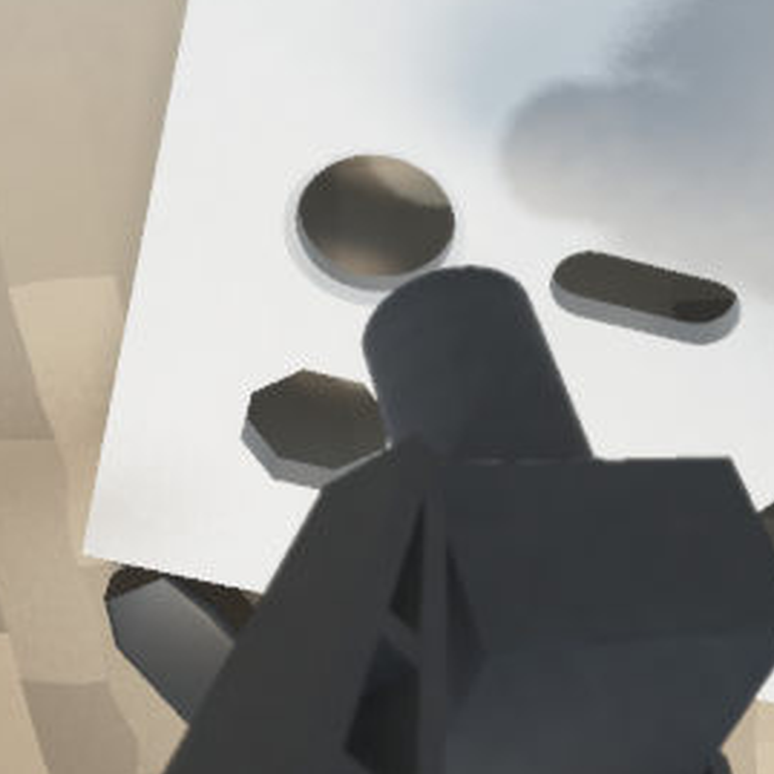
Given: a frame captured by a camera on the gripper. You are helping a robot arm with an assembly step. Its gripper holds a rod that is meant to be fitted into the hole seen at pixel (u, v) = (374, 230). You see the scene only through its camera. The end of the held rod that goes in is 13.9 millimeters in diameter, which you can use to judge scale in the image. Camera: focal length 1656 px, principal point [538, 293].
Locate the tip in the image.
[447, 329]
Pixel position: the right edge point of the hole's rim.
[454, 241]
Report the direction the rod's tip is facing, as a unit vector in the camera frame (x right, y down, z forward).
[-0.29, -0.69, 0.66]
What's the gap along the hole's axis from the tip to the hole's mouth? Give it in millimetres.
23.6 mm
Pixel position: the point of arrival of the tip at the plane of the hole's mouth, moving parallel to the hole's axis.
[460, 181]
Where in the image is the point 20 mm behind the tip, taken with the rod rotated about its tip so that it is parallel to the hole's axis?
[433, 494]
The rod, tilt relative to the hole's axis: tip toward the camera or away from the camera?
toward
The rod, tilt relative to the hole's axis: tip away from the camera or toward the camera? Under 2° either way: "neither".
toward
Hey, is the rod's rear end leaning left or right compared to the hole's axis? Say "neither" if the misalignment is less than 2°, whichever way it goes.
right
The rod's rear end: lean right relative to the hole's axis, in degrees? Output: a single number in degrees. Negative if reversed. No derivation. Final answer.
19
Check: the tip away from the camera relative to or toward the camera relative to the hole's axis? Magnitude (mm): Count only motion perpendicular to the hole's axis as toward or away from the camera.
toward, 6.4 mm
